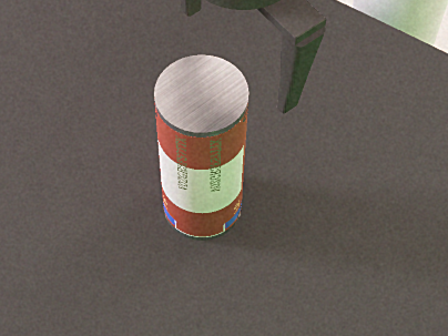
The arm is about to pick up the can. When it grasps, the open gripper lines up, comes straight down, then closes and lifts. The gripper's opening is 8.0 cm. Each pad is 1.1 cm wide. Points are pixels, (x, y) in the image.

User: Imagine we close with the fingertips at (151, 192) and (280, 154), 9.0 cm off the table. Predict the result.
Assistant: It slips out as the fingers close.
